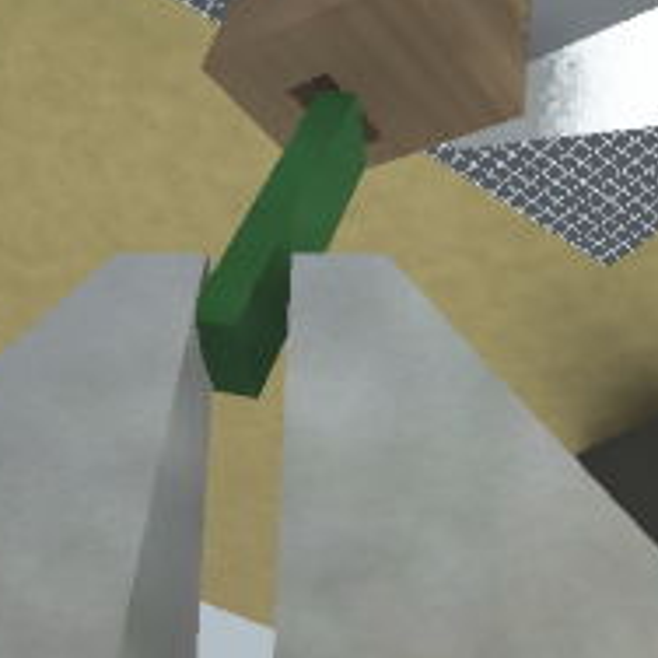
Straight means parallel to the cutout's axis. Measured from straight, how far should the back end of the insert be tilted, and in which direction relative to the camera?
8°, away from the camera

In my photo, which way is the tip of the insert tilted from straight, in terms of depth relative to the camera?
Away from the camera

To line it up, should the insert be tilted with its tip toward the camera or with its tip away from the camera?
Tilt it 8° with its tip toward the camera.

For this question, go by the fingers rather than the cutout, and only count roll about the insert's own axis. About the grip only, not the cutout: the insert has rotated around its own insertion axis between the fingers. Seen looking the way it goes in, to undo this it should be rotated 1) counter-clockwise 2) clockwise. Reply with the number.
2

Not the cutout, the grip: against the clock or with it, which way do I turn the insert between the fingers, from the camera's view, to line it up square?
with

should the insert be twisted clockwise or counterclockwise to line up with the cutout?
counterclockwise

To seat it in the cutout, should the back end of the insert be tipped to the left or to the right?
right

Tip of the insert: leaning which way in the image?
Right

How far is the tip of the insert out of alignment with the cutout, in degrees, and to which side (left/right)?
8 degrees, right

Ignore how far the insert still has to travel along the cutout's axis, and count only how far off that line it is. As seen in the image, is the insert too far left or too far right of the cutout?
Too far right

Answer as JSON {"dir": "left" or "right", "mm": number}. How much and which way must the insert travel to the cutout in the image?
{"dir": "left", "mm": 1.1}
